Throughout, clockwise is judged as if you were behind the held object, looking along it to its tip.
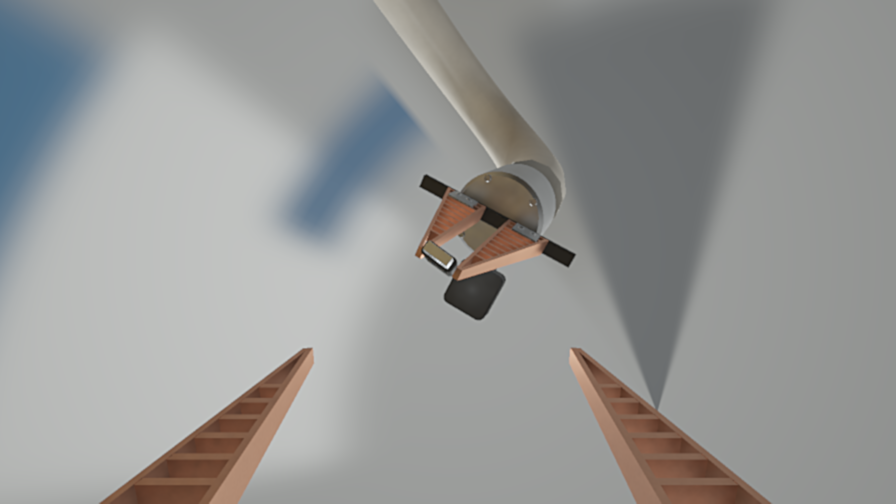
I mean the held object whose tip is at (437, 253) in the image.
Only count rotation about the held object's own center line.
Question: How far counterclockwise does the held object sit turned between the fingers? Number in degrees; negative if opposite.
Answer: 6
